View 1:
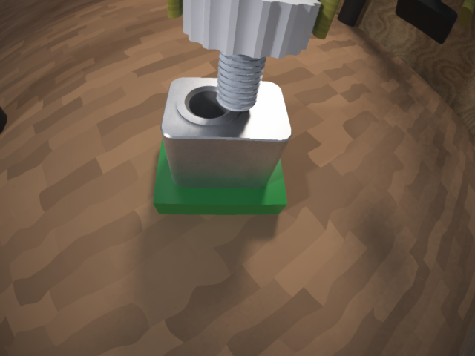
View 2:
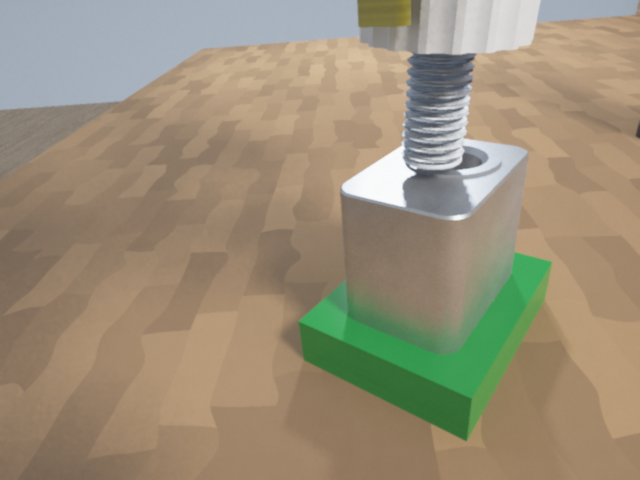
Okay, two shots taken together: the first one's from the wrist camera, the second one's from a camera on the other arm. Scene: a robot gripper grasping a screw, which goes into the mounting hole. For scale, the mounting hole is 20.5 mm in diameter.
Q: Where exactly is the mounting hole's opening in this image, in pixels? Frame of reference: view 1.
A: (209, 101)

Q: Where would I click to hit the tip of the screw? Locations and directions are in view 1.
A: (236, 98)

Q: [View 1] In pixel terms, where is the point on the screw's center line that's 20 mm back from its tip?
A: (241, 64)

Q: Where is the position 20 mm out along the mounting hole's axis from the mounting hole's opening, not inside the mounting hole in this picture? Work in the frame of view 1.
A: (210, 68)

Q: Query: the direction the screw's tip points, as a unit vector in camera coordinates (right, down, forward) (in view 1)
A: [-0.11, 0.51, 0.85]

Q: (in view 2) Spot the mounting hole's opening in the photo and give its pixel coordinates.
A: (451, 156)

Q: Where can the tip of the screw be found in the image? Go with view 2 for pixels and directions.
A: (431, 159)

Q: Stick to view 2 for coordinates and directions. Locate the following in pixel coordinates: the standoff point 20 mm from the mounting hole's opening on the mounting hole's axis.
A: (455, 98)

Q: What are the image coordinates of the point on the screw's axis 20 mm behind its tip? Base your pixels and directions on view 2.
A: (437, 97)

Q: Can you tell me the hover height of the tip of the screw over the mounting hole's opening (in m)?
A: 0.0034

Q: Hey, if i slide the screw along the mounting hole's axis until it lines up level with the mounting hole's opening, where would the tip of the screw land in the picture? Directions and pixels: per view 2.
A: (430, 169)

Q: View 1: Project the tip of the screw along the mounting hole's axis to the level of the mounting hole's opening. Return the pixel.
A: (235, 104)

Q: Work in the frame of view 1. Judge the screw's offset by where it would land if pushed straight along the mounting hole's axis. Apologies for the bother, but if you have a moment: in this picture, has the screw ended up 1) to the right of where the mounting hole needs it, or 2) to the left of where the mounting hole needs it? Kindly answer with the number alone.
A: 1

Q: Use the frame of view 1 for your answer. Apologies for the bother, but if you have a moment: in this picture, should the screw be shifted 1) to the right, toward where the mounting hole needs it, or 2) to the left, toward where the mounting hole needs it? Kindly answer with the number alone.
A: 2

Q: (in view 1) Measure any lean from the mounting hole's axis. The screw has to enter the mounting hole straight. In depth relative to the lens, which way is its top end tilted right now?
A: Away from the lens

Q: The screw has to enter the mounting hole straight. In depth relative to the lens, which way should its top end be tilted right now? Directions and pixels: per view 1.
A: Toward the lens

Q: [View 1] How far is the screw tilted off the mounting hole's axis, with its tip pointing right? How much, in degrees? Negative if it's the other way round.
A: 1

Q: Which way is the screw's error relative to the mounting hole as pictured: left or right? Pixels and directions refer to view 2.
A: Left

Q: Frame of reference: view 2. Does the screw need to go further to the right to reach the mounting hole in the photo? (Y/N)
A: Y
